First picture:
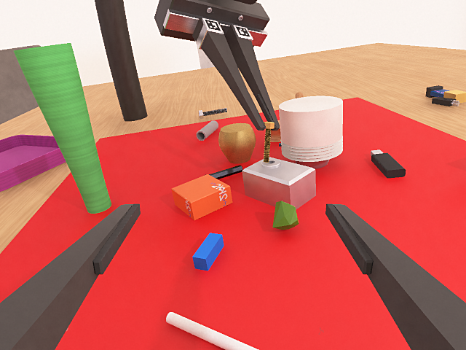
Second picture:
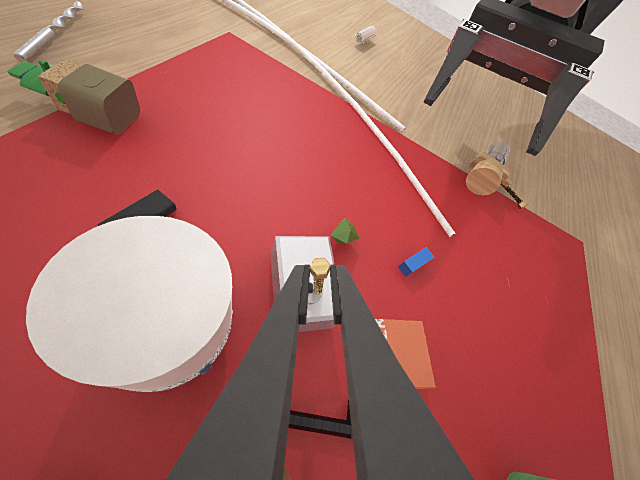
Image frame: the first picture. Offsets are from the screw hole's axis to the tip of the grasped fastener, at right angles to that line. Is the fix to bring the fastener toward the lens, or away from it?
Away from the lens, 1.5 mm.

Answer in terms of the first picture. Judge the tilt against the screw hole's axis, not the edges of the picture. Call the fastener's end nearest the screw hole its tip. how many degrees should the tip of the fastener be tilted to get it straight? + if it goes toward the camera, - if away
-10°

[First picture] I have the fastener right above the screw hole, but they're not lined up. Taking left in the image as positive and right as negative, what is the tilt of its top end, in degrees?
-9°

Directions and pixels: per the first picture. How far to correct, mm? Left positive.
-4.0 mm

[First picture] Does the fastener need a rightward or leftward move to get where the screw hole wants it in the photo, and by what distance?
Rightward, 4.0 mm
